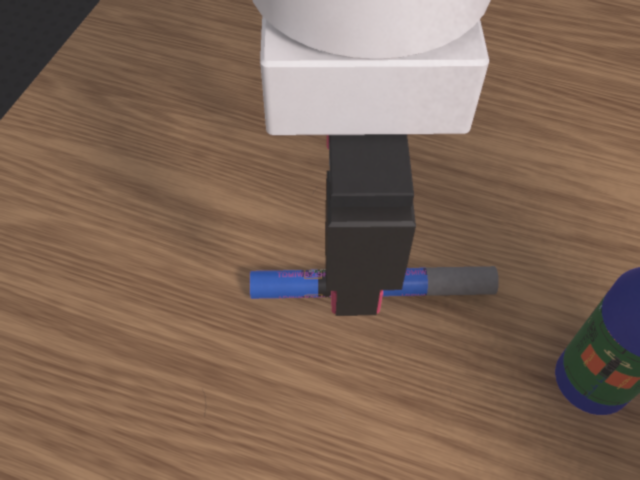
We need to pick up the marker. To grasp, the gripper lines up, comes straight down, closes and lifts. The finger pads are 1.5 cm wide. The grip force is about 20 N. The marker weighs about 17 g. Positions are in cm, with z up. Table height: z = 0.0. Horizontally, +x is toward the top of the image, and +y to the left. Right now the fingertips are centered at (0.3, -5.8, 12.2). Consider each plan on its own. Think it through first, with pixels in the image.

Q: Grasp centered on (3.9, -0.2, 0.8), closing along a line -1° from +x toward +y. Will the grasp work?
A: Open fingertips: (238, 335) and (247, 230)
Their height above the table: 0.8 cm
Way in: clear.
The fingers overlap it by 0.8 cm from their tips.
Width at the pads: 1.5 cm
Once gripped, the pads press on it about 5° from head-on.
Weight: about 17 g
Center of mass: (373, 282), 7.0 cm horizontally from the middle of where it's gripped
The pads can hold that.
Answer: Yes

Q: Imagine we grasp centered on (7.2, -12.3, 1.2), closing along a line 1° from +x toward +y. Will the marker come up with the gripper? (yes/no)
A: Open fingertips: (442, 184) and (455, 280)
Their height above the table: 1.2 cm
Way in: a finger hits the marker at (443, 278).
Answer: no
